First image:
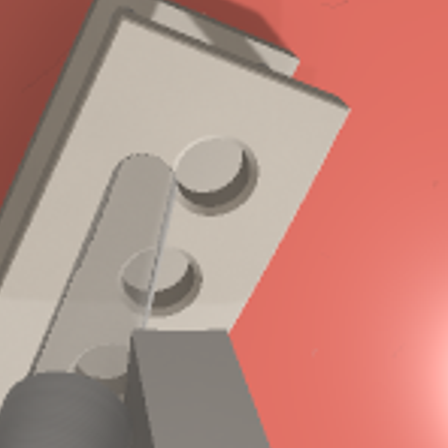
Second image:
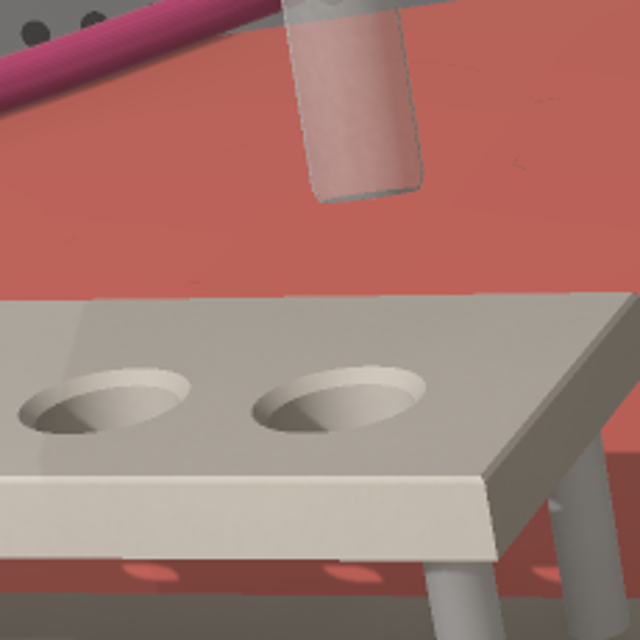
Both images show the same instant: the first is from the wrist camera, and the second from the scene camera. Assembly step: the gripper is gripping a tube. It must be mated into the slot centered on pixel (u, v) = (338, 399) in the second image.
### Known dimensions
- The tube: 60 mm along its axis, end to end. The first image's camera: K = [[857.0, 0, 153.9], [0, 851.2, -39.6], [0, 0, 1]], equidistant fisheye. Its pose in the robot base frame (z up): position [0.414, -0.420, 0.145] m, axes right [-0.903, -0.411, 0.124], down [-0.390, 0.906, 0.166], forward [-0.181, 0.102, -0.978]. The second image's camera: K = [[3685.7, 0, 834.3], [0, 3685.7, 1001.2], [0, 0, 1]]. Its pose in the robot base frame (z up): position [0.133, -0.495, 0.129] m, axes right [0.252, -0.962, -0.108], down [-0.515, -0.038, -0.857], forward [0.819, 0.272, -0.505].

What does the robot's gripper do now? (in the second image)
Swing the tube's rear end 13.5° nearer to the camera, pivoting on its tip. Move the tube 5 mm to the left and 11 mm nearer to the camera. Then push it straight in.
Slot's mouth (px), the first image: (214, 176)
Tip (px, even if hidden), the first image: (144, 181)
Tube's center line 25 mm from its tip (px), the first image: (115, 274)
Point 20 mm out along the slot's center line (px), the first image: (245, 240)
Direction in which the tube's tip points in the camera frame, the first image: [0.11, -0.14, 0.98]
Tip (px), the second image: (370, 195)
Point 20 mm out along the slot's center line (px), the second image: (289, 137)
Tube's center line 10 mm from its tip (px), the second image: (349, 60)
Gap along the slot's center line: 11 mm
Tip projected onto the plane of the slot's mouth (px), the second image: (395, 337)
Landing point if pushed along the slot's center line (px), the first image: (135, 148)
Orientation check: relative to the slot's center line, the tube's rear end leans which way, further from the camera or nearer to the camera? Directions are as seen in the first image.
Nearer
